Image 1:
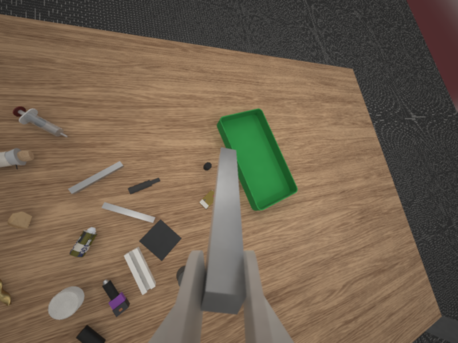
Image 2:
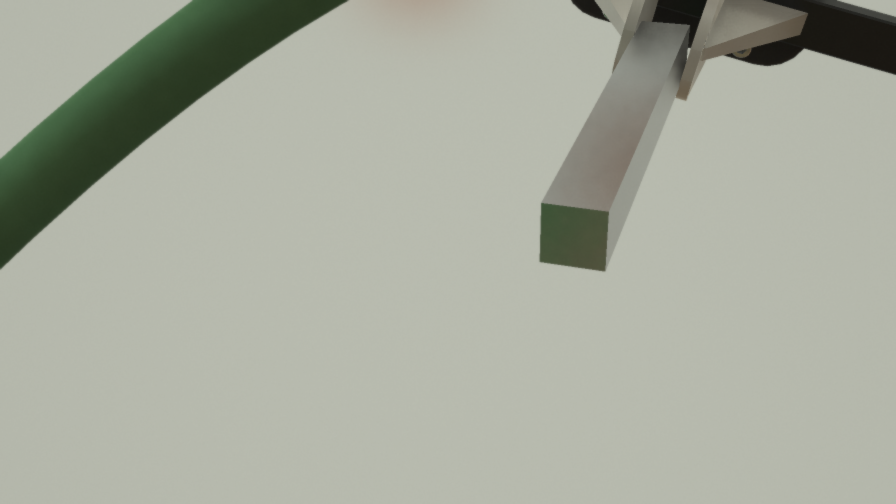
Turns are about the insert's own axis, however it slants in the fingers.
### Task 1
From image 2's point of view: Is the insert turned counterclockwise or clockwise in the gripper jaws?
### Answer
Counterclockwise
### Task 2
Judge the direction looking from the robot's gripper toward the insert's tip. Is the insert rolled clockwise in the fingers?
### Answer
Yes
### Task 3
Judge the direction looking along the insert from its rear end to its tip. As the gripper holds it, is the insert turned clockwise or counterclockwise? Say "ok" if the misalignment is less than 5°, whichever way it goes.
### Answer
Clockwise
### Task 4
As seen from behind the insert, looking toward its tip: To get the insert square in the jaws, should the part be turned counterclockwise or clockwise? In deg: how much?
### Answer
12.0° counterclockwise
